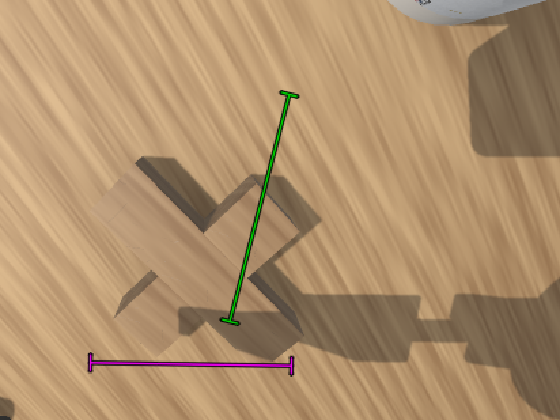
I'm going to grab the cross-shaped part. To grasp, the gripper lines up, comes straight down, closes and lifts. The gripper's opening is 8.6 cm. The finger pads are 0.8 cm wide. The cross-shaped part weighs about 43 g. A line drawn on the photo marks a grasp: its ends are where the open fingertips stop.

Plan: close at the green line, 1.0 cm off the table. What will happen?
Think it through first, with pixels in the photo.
Open fingertips: [229, 321] and [289, 94]
Way in: a finger hits the cross-shaped part at [242, 340].
Answer: A finger hits the cross-shaped part on the way in.
